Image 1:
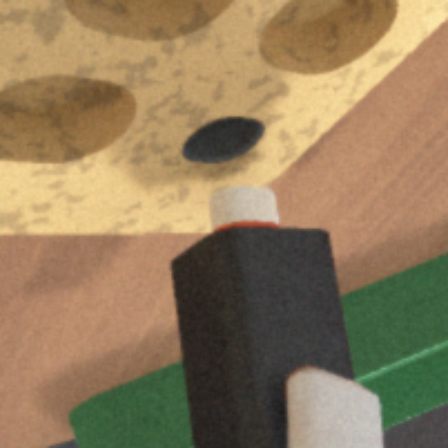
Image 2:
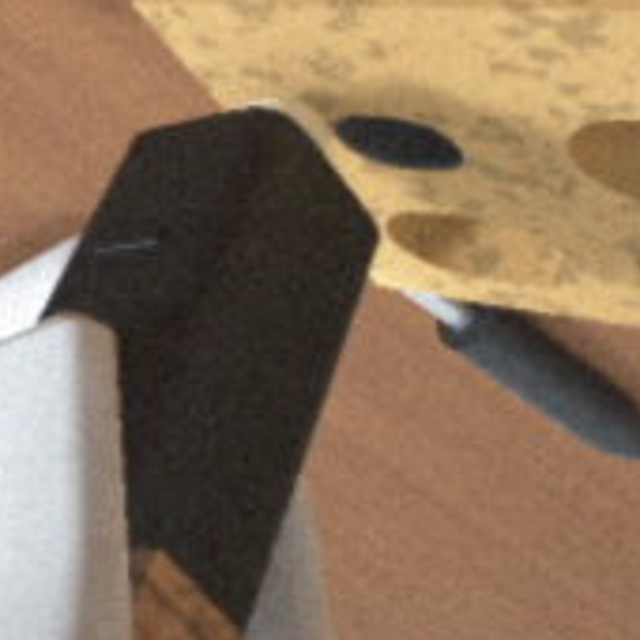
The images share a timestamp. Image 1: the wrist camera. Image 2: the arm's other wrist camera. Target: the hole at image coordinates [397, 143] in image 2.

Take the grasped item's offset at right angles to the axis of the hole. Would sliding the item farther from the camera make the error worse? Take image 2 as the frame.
No
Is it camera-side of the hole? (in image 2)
Yes.
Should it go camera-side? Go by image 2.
No.
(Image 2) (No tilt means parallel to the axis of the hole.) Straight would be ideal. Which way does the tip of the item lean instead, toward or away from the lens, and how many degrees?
Away from the lens, 16°
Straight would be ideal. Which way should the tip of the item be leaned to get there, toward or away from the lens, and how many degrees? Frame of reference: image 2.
Toward the lens, 16°
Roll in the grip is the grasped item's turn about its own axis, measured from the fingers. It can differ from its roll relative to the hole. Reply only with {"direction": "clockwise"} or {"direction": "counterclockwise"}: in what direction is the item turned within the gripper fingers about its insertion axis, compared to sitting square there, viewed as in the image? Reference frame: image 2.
{"direction": "counterclockwise"}
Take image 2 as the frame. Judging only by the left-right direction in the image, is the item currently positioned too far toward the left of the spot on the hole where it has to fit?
Yes
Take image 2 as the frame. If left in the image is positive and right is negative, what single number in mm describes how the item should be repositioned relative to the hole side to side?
-11.2 mm
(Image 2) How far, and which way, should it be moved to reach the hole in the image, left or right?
11.2 mm right
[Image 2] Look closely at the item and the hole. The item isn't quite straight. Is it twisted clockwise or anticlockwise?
anticlockwise
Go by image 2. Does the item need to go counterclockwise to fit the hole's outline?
No
